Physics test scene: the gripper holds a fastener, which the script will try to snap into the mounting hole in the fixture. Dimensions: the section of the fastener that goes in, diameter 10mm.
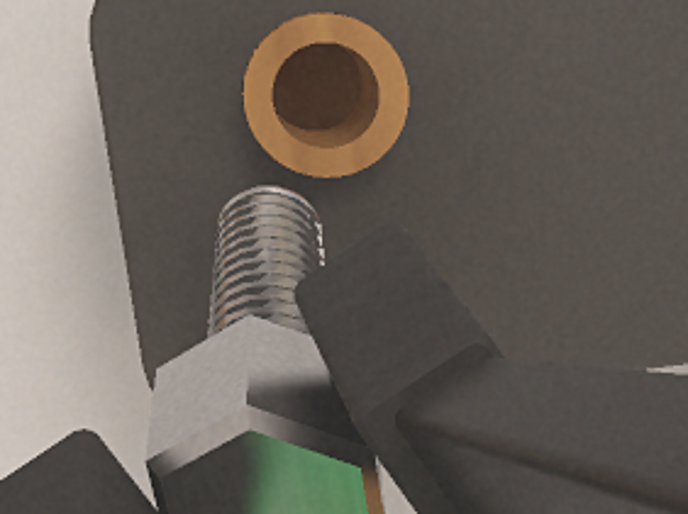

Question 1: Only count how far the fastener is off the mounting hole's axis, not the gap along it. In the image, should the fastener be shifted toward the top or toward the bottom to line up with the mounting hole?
Toward the top

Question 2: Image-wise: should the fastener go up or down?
Up

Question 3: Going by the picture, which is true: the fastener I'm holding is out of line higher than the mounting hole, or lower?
lower

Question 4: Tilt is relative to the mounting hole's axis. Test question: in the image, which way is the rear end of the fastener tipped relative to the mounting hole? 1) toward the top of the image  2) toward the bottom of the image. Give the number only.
2

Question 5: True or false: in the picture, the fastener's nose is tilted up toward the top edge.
True

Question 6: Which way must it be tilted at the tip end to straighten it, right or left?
left

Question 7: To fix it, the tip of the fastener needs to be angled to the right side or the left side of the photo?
It needs to be angled to the left side.

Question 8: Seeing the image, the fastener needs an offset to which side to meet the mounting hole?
The right
